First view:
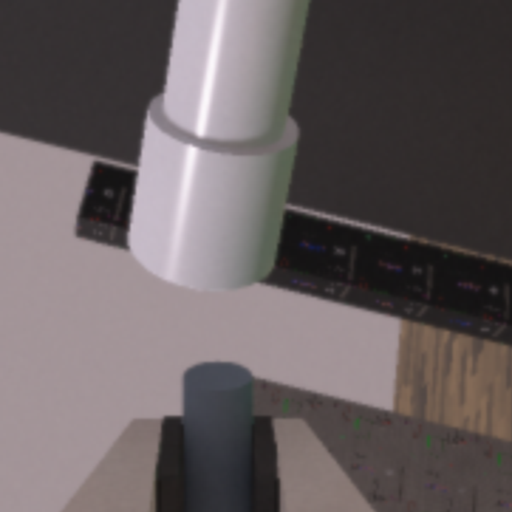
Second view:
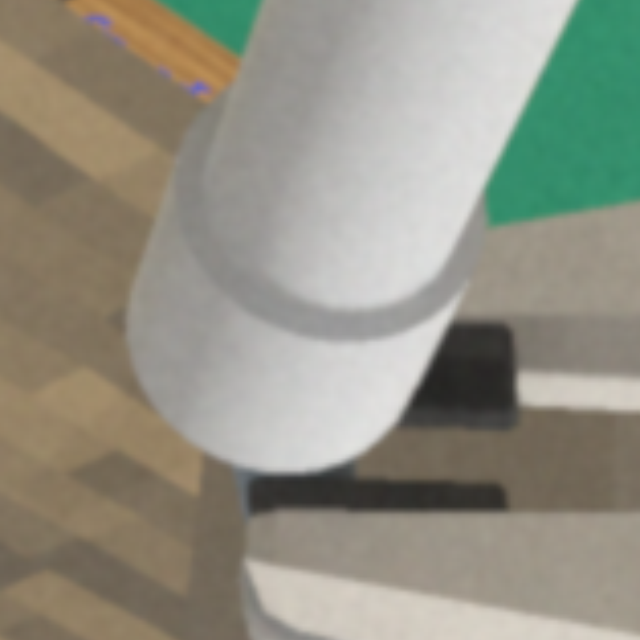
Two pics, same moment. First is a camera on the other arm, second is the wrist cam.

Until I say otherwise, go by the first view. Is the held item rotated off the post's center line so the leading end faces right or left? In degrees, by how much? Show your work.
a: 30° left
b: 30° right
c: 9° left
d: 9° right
Leading end at (201, 249)
20 mm back along its center line: (230, 78)
If it were straight, that would be at (201, 64)
The difference has a component of 29.2 px right
At about 9.58 px/mm, that's 29.2 / 9.58 = 3.0 mm
Its back end leans asin(3.0 / 20) = 9° that way, so its leading end points left
So: c

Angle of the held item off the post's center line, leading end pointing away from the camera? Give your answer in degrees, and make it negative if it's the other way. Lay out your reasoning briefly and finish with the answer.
If it were straight, the held item would be seen about 73° from end-on
It's seen about 59° from end-on
Its back end leans 73 - 59 = 14° toward the camera, so its leading end points away from the camera
So: 14
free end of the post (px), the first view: (217, 375)
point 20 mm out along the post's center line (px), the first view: (217, 191)
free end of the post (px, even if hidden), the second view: (280, 386)
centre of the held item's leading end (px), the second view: (272, 337)
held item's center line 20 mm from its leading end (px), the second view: (351, 152)
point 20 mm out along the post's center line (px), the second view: (259, 266)
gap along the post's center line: 13.8 mm
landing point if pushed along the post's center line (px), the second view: (286, 416)
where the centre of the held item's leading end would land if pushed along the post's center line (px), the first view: (201, 377)

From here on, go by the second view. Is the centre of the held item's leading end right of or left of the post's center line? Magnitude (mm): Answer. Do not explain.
0.0 mm

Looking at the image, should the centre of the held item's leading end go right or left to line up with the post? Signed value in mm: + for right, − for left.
0.0

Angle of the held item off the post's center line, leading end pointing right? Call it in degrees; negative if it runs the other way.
-15

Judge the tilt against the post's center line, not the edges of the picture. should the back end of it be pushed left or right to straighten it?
left
